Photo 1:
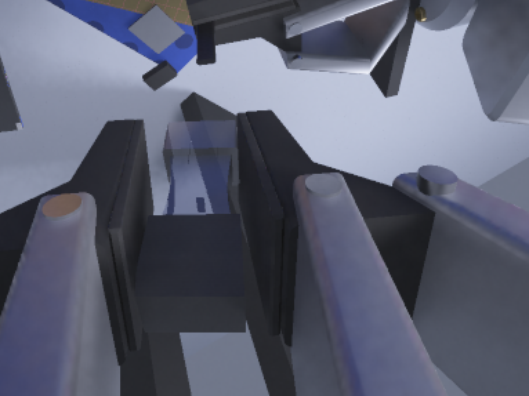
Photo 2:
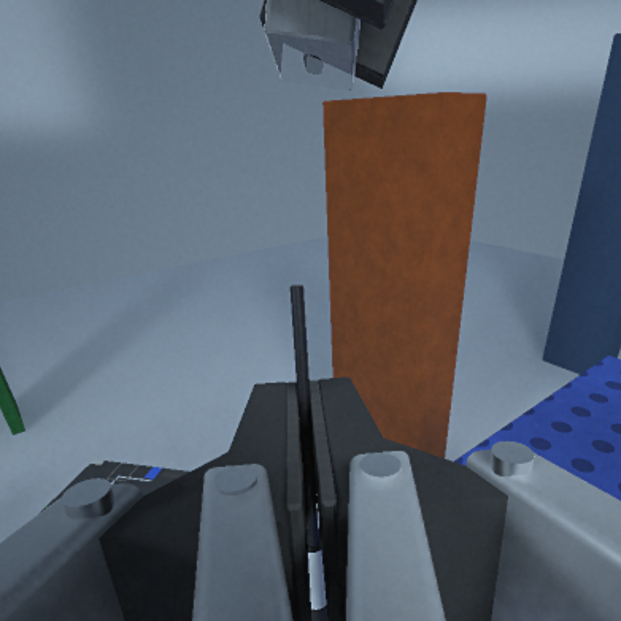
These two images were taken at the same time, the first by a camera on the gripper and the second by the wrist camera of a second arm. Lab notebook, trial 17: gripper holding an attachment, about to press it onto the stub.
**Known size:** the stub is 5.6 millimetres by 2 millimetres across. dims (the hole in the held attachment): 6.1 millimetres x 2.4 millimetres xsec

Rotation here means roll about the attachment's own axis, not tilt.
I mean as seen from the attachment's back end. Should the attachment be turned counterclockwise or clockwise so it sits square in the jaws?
Clockwise
